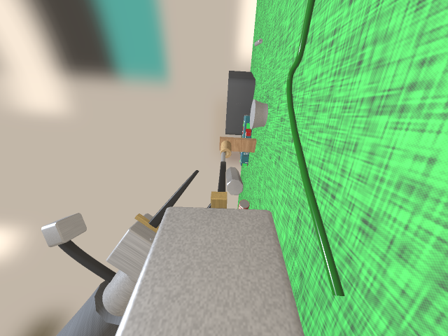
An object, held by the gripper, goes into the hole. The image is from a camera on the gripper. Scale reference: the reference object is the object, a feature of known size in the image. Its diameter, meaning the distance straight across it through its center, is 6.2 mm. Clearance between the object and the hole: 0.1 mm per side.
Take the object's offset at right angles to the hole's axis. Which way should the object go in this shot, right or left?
It should go right.
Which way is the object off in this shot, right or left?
It's off to the left.
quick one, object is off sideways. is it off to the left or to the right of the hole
to the left
